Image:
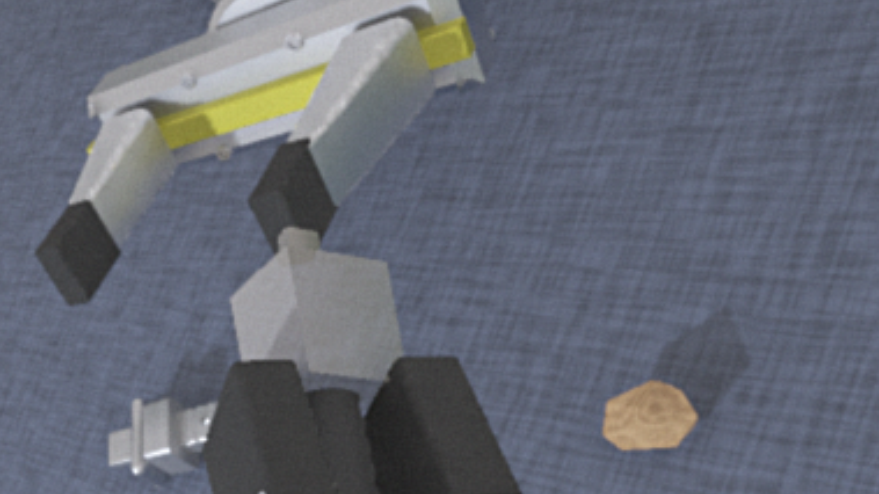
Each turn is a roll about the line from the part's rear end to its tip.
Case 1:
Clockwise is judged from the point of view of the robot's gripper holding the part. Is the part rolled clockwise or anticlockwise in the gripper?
clockwise
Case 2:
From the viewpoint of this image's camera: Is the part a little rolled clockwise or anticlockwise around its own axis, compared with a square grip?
clockwise
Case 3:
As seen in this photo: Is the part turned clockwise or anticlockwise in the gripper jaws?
clockwise
